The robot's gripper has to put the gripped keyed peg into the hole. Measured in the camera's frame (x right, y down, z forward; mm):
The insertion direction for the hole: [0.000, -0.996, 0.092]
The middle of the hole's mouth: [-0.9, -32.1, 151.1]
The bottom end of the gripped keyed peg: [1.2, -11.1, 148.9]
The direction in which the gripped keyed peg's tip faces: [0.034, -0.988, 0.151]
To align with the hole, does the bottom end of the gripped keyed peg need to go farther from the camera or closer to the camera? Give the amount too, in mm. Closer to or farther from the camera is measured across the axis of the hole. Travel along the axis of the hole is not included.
farther, 0.3 mm
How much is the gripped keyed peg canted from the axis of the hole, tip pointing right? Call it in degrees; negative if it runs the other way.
2
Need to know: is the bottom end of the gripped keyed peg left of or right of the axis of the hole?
right
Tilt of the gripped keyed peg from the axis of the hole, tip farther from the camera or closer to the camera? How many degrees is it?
farther, 3°
